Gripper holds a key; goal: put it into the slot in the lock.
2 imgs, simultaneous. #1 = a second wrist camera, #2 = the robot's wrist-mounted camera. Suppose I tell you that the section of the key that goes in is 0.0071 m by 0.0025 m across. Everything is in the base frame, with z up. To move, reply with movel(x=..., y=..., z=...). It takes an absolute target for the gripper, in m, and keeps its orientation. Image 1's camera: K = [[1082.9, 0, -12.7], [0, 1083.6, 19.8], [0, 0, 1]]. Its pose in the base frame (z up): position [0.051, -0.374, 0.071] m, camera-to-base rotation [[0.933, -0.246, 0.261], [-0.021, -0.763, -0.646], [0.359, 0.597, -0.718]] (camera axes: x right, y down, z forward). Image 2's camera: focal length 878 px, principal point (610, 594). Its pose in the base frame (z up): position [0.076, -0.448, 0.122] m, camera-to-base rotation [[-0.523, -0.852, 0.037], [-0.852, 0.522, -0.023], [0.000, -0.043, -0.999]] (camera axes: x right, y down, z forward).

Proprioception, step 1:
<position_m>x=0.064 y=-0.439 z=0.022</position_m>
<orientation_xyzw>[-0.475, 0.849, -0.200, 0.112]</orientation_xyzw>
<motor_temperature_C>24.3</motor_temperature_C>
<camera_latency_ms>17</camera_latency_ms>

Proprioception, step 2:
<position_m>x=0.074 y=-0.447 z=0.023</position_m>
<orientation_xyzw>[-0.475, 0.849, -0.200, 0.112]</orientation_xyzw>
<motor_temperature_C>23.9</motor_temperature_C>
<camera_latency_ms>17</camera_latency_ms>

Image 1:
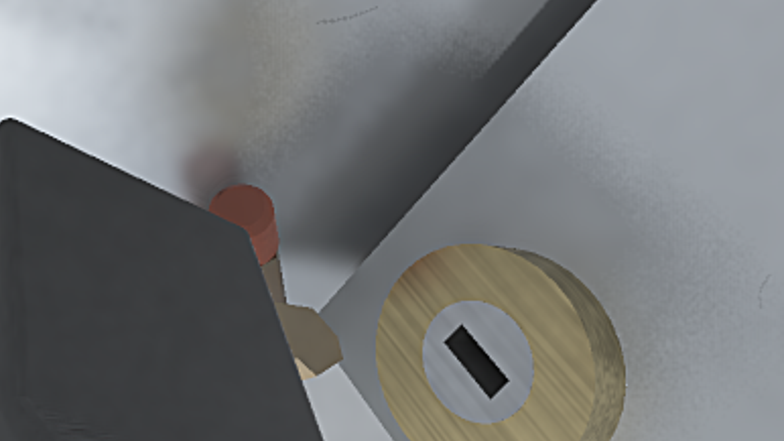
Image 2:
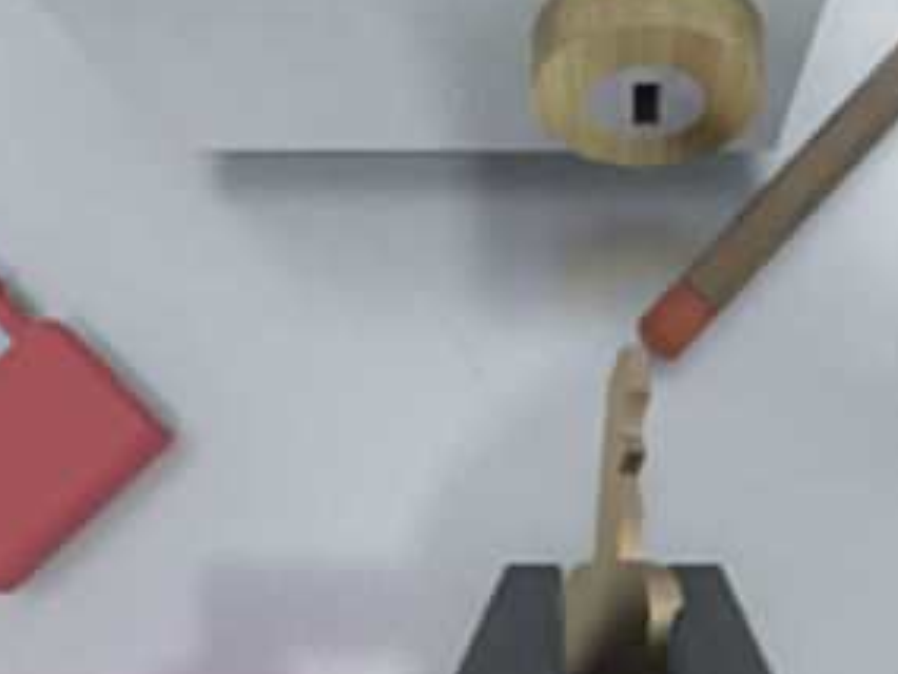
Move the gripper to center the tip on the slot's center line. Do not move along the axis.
movel(x=0.073, y=-0.448, z=0.023)

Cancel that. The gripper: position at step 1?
x=0.064 y=-0.439 z=0.022
